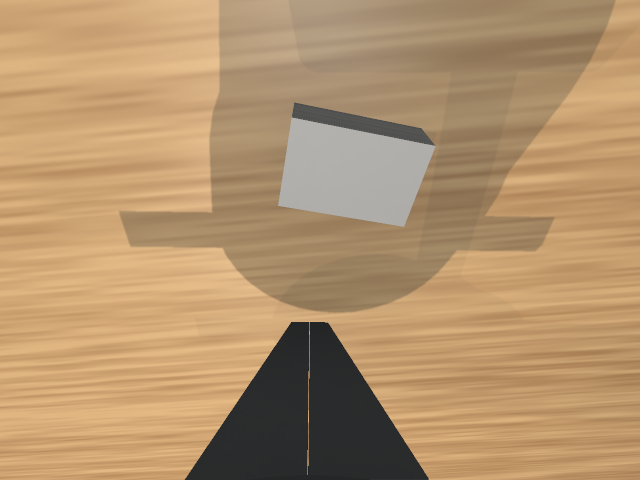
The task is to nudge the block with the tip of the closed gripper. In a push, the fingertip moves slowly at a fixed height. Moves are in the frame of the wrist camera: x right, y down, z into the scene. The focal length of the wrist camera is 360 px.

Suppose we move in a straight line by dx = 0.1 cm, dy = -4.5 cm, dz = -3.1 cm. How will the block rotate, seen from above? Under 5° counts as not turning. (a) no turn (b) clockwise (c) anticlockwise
b
